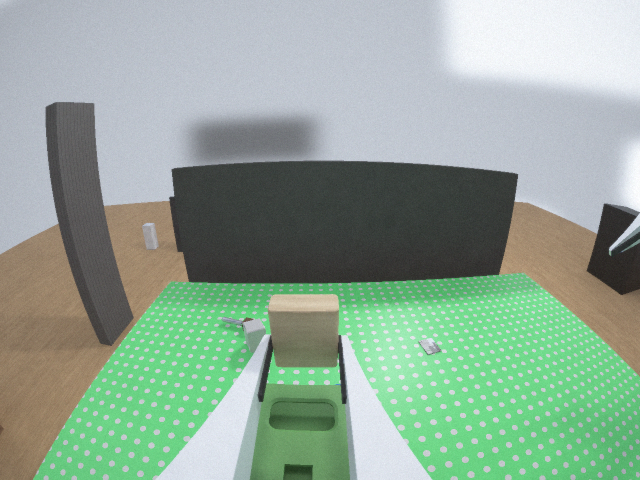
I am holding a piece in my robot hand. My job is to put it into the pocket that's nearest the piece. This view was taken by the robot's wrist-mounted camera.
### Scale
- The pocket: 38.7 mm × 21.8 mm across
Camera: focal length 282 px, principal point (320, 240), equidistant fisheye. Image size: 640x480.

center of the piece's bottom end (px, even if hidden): (306, 358)
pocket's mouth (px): (301, 414)
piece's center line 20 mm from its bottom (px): (305, 328)
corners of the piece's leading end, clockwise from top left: (278, 349), (335, 349), (336, 367), (275, 367)
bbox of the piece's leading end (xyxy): [275, 349, 336, 367]
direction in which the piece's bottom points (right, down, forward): [0.01, 0.93, 0.36]
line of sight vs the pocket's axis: 34°
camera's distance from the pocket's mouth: 17.8 cm
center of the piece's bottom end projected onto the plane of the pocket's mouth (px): (308, 406)
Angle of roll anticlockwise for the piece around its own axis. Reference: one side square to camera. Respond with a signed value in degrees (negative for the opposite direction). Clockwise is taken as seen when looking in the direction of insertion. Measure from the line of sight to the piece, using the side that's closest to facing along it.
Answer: -4
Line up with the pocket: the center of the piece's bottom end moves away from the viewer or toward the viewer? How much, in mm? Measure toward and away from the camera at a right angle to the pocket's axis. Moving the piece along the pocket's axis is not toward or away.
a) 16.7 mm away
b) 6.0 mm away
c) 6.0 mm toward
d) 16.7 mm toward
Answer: c
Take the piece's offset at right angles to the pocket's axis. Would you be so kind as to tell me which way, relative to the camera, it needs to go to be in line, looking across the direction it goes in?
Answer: Toward the camera
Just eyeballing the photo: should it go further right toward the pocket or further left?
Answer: It should go further left.
